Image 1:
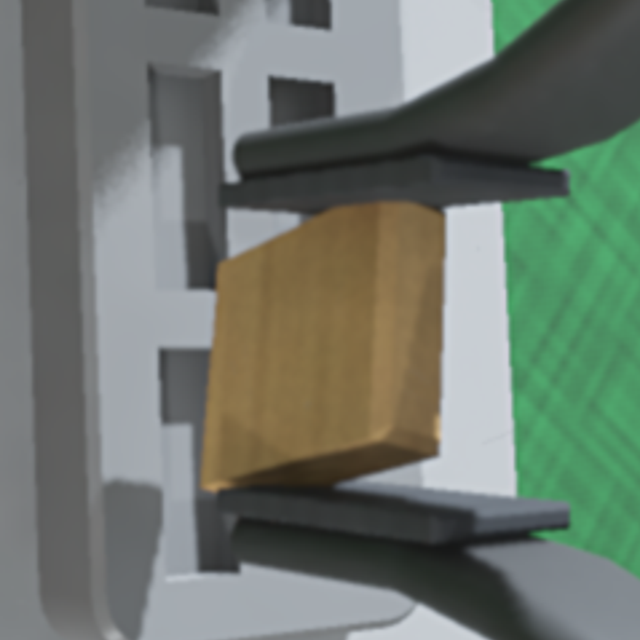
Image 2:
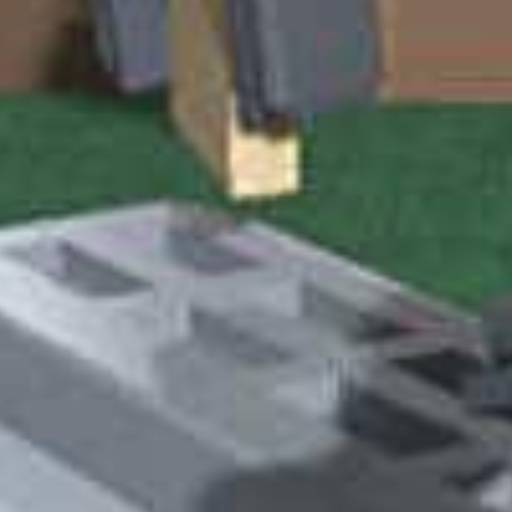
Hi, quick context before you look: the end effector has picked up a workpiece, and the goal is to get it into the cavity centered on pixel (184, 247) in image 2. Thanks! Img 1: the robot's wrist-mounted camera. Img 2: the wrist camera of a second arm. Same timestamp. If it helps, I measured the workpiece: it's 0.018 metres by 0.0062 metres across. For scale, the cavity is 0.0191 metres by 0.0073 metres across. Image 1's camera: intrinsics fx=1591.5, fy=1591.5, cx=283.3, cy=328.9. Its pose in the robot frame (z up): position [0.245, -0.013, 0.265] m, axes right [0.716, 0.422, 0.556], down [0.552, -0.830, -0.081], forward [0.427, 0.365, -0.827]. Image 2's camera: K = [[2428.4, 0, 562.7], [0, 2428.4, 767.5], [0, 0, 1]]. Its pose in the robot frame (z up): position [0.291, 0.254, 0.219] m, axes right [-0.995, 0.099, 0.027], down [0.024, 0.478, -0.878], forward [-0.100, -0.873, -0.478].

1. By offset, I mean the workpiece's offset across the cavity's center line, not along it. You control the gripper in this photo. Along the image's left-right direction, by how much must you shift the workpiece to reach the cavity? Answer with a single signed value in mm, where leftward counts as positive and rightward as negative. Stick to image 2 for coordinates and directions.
+4.8 mm
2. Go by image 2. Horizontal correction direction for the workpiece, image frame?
left
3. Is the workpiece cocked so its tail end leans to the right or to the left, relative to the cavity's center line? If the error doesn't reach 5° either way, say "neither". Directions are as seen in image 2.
neither
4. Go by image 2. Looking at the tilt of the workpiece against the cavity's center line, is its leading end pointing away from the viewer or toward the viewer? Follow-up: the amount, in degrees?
Away, 10°
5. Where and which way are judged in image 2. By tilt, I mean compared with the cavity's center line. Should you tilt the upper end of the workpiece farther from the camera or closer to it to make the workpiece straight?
farther
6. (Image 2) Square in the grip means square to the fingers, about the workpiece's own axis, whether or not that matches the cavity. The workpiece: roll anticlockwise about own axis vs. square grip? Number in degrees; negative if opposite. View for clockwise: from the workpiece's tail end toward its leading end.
-14
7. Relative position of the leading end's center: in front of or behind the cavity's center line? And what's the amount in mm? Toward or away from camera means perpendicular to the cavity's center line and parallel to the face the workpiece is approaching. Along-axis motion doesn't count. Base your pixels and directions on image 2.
In front, 4.0 mm
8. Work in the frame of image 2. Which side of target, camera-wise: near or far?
Near.
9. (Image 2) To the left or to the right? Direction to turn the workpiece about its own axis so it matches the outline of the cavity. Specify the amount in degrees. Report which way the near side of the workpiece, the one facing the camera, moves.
Right, 14°
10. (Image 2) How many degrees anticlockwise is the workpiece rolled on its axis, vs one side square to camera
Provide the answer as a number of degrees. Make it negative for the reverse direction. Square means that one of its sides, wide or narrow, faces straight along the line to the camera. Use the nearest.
18
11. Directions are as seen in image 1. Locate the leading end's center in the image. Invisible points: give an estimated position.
[235, 384]
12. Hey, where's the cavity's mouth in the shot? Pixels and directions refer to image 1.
[199, 461]
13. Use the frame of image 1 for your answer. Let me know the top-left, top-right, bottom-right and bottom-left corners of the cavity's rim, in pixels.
[157, 346], [232, 346], [241, 573], [165, 581]
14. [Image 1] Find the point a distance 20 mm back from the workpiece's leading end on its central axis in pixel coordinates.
[404, 321]
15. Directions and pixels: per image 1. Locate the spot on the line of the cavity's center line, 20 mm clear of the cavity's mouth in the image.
[341, 458]
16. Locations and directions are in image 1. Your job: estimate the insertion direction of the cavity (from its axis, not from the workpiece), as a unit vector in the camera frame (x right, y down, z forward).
[-0.56, 0.08, 0.83]
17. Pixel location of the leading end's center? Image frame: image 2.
[233, 160]
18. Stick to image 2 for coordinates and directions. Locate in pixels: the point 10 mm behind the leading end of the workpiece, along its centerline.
[232, 57]
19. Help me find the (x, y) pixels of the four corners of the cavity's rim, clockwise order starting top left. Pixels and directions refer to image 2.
[101, 229], [166, 218], [271, 265], [205, 278]
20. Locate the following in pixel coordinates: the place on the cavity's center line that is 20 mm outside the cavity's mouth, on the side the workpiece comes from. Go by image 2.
[174, 34]
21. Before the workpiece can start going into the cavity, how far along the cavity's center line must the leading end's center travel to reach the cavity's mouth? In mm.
9.3 mm
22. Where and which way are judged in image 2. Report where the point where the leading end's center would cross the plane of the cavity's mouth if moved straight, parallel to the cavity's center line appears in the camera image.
[236, 259]
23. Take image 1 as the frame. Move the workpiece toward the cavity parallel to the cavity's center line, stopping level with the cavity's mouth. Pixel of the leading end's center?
[175, 390]
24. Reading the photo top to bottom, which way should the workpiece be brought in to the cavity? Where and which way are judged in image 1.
Toward the bottom
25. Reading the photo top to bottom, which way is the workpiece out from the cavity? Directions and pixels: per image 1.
Toward the top
